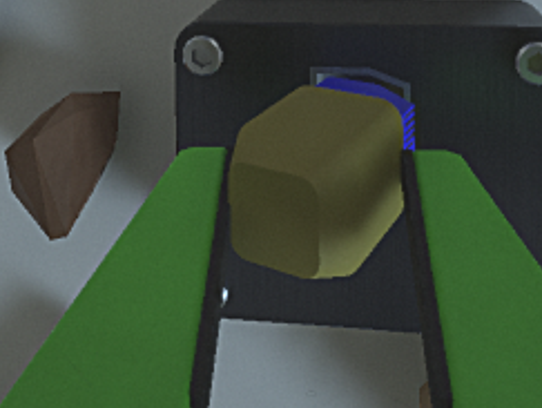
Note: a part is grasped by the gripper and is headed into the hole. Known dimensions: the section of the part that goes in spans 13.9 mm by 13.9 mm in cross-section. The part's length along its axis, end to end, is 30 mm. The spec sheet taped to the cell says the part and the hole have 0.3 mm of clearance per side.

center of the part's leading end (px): x=371, y=127
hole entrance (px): x=360, y=117
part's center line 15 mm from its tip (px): x=327, y=167
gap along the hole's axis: 10 mm
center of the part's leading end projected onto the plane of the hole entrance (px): x=373, y=104
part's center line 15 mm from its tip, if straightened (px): x=367, y=166
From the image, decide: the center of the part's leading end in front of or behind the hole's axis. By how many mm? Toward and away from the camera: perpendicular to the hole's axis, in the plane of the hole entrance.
2 mm in front
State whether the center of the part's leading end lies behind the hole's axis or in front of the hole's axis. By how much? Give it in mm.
2 mm in front
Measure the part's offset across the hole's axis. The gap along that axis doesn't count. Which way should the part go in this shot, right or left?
It should go left.
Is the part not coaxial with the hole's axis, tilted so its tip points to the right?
yes
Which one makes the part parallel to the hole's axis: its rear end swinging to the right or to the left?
right
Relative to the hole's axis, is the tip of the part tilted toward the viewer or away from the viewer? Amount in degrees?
6° toward
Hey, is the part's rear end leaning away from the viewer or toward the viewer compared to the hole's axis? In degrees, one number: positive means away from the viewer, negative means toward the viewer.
6
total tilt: 21°
